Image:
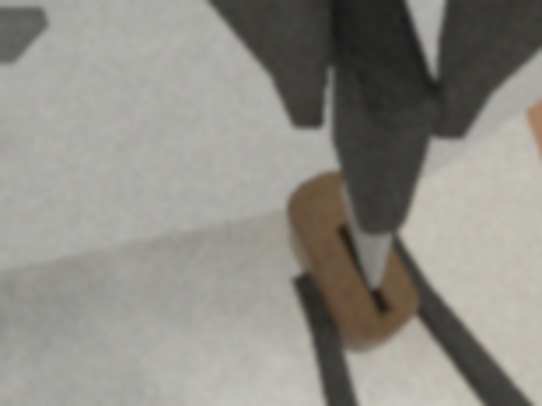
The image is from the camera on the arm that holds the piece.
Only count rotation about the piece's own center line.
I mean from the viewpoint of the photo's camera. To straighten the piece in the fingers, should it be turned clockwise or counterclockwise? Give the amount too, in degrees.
Clockwise, 20.9°

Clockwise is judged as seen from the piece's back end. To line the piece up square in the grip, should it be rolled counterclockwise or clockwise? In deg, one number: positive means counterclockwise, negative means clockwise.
-20.9
